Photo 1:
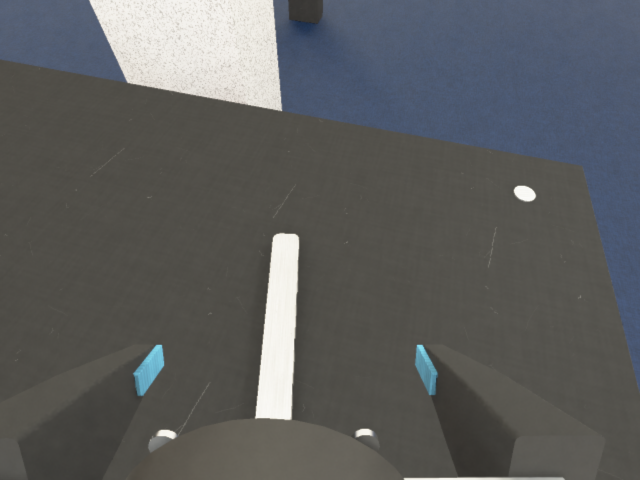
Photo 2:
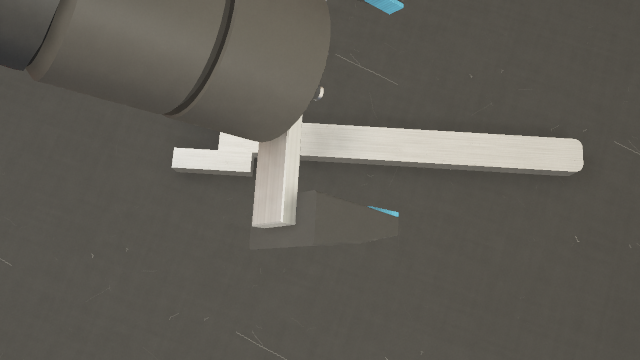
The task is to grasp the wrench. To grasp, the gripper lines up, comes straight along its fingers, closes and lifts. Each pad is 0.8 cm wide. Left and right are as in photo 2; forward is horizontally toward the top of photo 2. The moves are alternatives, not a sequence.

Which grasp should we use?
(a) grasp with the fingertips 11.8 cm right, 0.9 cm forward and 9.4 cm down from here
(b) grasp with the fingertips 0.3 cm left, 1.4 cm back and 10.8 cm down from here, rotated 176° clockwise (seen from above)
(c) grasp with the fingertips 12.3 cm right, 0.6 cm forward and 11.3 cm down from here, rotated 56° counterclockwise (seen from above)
(b)

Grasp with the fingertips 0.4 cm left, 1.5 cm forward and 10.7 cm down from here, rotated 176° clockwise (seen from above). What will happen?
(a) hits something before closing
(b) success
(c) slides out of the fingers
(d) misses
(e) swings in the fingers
b
